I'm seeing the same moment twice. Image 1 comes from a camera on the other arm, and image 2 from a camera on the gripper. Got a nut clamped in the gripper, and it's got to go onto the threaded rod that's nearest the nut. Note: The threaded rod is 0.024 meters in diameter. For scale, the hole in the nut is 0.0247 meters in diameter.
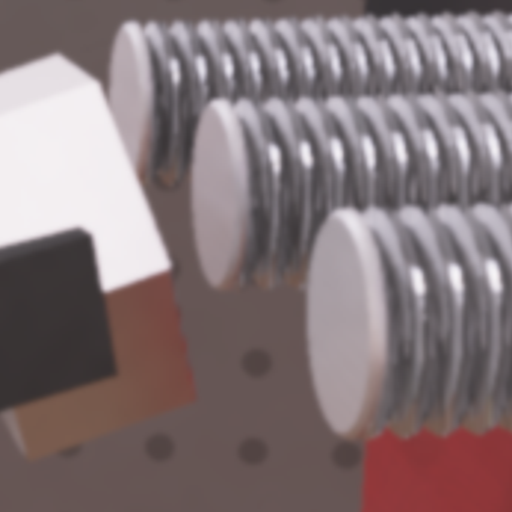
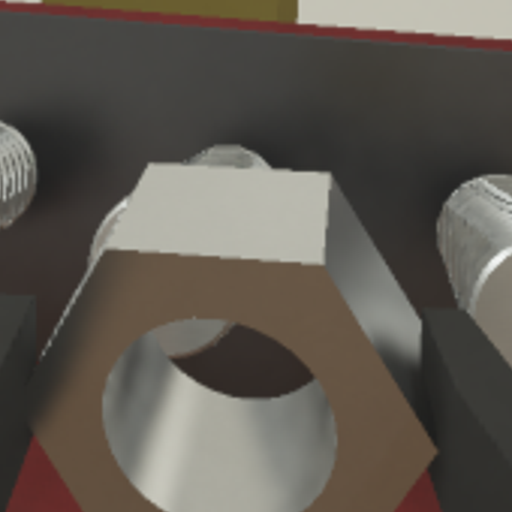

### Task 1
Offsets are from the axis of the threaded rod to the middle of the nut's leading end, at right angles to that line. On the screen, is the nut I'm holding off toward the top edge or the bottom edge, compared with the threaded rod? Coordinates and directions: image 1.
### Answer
bottom
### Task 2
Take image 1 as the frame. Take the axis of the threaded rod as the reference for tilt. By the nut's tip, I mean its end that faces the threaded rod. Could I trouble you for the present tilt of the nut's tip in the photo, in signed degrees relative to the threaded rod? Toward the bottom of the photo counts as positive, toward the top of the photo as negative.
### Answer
-18°
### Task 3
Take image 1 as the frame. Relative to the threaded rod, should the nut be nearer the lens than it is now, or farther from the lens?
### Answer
Farther
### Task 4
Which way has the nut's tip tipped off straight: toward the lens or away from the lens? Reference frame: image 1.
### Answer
Toward the lens, by 3°.
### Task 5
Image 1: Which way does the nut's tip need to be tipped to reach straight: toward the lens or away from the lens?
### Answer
Away from the lens, by 3°.
